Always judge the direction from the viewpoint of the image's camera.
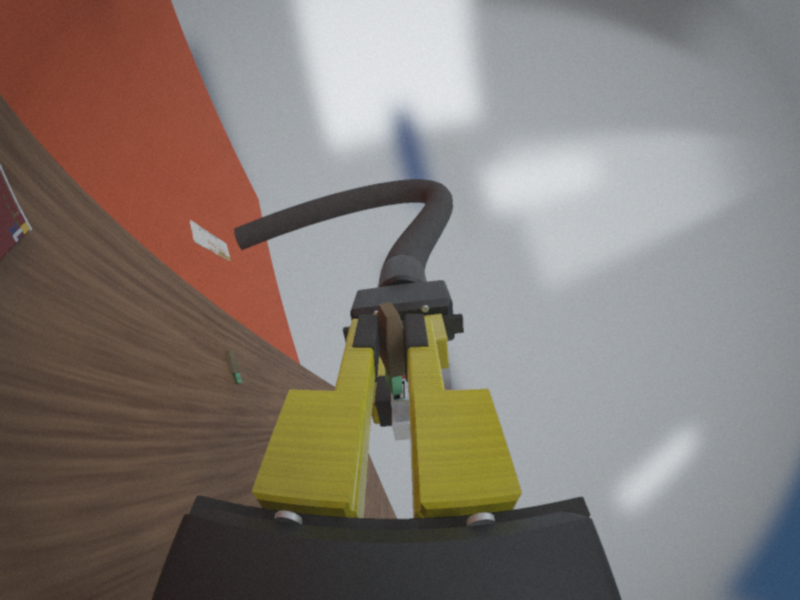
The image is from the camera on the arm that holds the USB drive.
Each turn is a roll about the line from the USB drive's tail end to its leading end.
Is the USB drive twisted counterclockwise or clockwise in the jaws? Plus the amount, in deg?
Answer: counterclockwise, 17°
